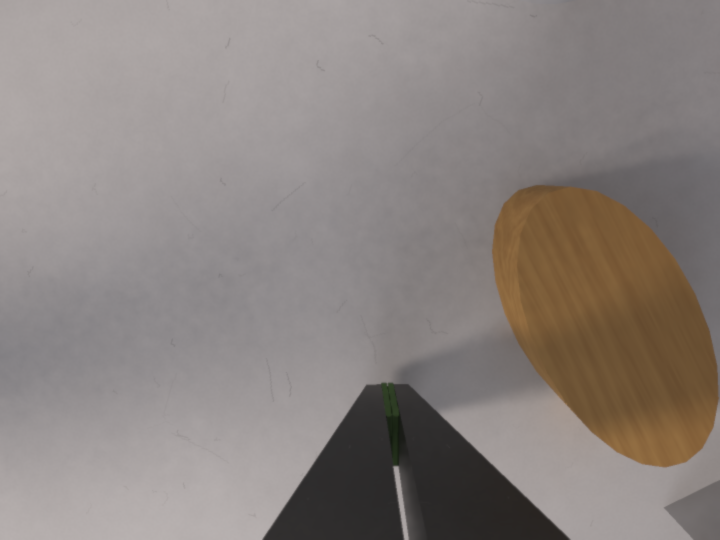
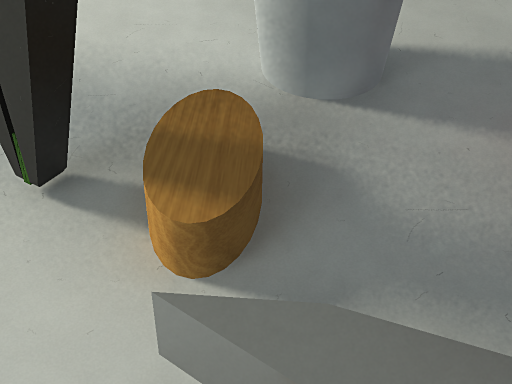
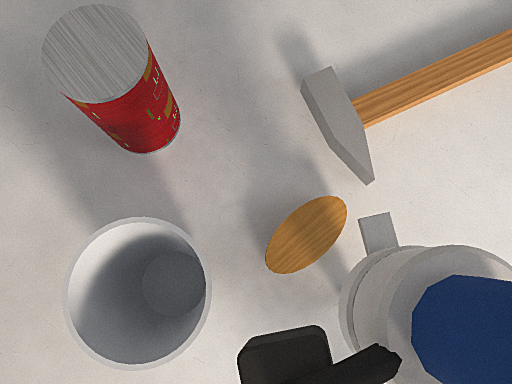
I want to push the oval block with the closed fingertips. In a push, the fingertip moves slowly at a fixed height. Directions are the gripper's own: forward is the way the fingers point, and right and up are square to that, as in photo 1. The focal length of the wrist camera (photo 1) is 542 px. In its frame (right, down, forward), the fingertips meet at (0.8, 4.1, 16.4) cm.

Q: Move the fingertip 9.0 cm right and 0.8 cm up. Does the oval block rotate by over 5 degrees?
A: Yes

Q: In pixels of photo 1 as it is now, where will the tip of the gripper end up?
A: (685, 379)

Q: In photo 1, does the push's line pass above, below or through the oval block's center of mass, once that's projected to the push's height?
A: Below it
